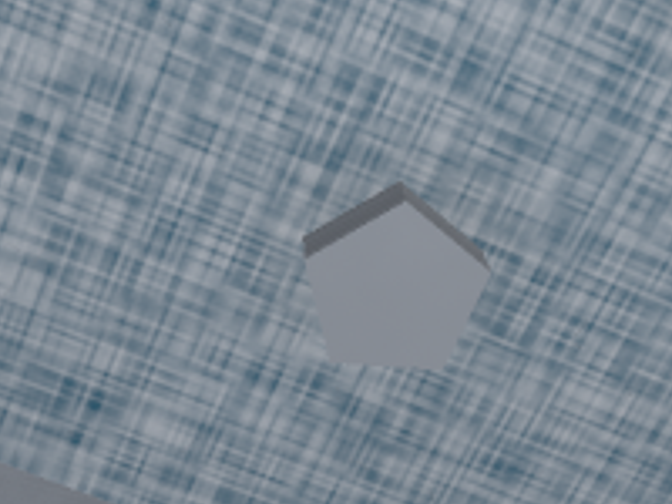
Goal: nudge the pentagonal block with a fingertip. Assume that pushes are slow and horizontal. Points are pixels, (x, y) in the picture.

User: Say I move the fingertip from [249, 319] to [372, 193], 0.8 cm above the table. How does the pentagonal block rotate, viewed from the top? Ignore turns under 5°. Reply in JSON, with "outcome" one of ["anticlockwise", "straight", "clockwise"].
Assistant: {"outcome": "clockwise"}
